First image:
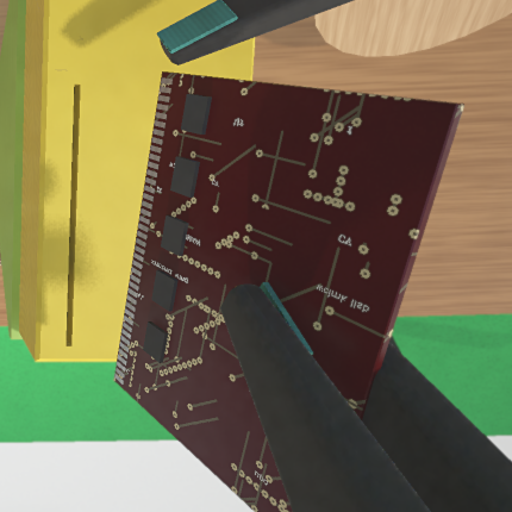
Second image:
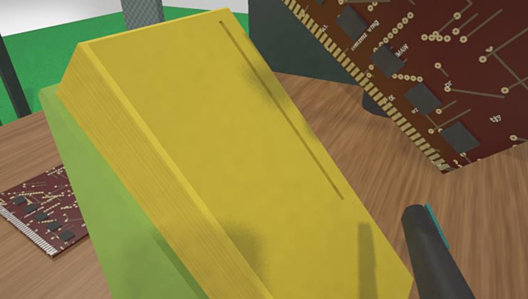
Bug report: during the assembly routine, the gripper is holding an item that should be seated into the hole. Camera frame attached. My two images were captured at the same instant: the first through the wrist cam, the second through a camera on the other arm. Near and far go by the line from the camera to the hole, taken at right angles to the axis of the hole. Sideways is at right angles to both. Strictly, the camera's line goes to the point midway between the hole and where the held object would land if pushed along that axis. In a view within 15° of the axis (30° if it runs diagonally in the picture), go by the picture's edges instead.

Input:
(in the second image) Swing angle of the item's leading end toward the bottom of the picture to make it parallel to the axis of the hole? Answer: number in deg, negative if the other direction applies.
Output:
-10
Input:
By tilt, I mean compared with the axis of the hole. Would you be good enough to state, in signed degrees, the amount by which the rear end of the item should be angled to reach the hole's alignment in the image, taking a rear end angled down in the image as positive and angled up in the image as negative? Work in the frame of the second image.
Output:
+10°
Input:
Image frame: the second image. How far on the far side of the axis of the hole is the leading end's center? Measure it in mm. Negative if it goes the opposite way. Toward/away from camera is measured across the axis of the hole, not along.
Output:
-7
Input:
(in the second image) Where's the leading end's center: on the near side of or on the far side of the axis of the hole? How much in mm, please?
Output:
7 mm to the near side
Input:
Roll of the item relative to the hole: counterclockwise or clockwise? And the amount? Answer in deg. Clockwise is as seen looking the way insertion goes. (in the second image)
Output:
0°
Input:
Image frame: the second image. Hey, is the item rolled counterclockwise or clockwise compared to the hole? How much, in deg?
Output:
0°
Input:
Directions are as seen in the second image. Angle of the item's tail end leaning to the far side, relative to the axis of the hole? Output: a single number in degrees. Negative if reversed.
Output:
-18
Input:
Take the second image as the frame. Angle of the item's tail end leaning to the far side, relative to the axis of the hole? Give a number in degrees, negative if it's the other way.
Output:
-18
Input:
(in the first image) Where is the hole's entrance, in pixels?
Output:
(73, 218)
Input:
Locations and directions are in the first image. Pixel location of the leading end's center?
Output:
(137, 238)
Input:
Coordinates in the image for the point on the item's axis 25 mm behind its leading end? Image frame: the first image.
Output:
(215, 279)
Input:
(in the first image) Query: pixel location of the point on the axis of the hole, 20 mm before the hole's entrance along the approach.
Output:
(93, 228)
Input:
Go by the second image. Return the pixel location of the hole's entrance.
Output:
(283, 113)
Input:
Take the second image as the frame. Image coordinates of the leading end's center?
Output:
(348, 70)
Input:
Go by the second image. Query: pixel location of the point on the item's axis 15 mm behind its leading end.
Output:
(378, 38)
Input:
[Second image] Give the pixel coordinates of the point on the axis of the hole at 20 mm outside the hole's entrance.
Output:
(322, 87)
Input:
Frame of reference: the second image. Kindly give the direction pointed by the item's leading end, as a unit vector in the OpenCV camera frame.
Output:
[-0.32, 0.36, 0.87]
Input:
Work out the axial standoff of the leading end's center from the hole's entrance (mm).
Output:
34
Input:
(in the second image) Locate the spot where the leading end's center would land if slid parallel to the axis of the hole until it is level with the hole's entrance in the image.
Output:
(274, 119)
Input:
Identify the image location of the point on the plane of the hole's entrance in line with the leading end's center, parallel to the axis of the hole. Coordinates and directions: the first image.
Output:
(93, 219)
